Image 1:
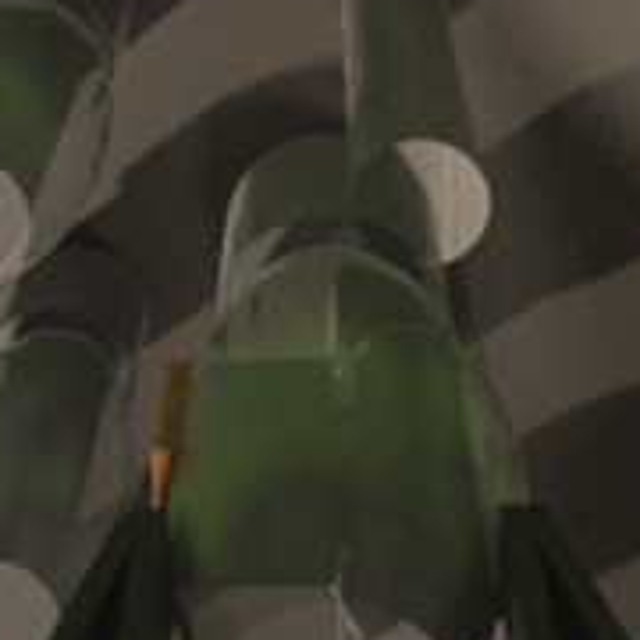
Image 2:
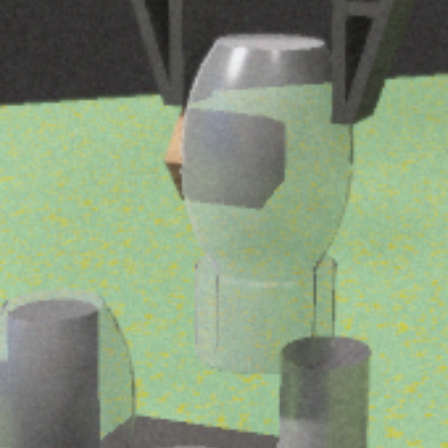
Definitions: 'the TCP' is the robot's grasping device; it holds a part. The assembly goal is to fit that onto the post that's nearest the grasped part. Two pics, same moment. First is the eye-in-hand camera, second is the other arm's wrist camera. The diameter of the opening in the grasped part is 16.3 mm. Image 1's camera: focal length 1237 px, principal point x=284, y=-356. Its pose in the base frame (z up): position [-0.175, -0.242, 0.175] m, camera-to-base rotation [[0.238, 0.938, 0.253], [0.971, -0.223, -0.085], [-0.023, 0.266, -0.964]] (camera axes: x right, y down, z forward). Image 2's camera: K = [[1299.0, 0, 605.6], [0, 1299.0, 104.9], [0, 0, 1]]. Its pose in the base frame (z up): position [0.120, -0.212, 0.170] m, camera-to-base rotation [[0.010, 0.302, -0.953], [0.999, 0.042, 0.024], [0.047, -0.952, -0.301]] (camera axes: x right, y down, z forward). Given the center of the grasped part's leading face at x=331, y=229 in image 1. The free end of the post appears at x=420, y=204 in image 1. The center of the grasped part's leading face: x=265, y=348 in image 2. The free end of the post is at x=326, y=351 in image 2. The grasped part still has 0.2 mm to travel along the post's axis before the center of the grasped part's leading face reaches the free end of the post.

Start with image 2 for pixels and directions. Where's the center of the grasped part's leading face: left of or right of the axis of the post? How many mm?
Left, 10.1 mm

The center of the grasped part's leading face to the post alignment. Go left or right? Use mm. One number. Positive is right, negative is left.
10.1
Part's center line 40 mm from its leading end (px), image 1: x=335, y=544
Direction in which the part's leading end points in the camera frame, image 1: [0.03, -0.15, 0.99]
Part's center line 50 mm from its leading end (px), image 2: x=270, y=58
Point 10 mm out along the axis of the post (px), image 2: x=327, y=295
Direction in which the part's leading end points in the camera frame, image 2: [-0.07, 0.98, 0.19]
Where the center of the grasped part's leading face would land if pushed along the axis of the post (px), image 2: x=265, y=349
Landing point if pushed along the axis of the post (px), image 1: x=331, y=228

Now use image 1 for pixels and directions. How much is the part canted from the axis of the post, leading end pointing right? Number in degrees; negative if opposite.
0
